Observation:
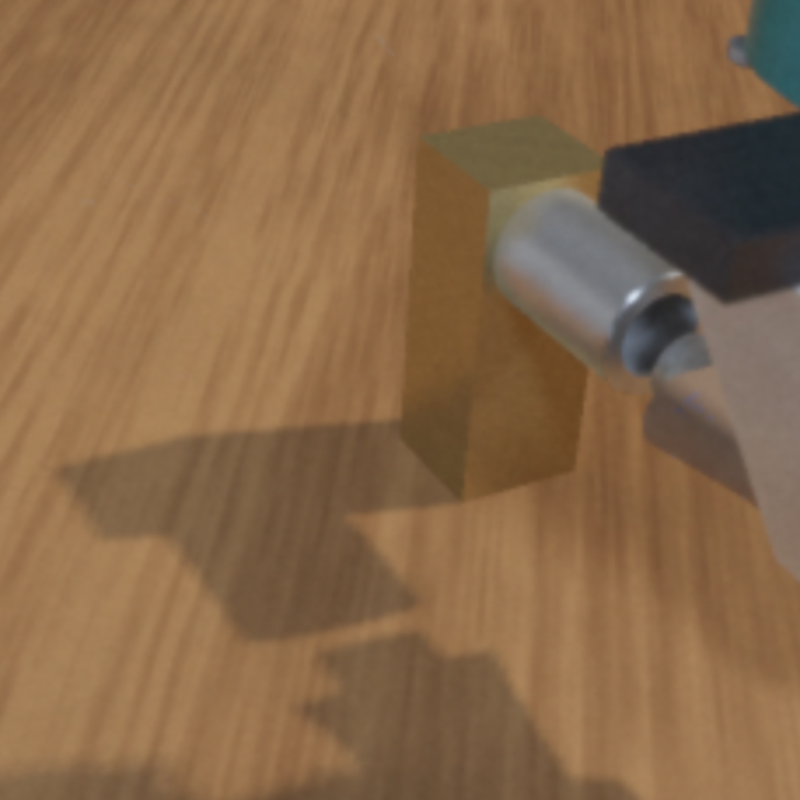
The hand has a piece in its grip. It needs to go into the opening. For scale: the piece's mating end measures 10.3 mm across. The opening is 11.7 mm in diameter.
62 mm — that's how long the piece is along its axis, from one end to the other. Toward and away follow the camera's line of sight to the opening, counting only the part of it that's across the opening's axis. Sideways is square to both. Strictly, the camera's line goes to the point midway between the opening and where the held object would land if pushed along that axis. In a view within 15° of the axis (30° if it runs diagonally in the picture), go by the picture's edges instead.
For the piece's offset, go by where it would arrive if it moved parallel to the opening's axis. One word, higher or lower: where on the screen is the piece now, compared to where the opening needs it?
lower

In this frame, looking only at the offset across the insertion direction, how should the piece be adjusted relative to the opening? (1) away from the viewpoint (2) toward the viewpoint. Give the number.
2

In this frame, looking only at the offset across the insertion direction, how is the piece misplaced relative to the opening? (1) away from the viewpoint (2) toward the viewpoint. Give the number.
1

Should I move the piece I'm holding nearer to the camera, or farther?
I should move it nearer.
